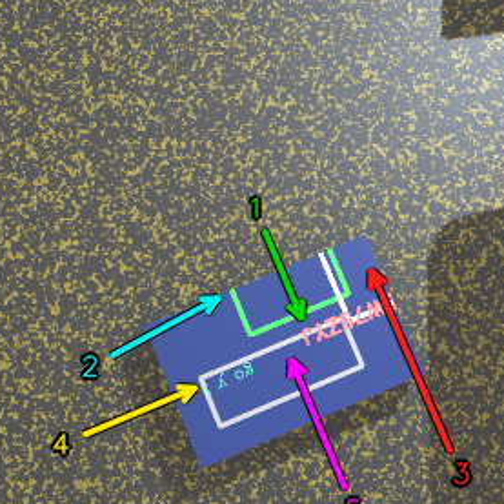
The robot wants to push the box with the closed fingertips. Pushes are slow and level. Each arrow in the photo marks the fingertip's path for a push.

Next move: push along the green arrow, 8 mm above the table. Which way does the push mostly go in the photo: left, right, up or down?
down

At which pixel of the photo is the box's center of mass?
(284, 350)

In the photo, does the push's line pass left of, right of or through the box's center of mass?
Right of it

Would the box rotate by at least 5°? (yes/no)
yes
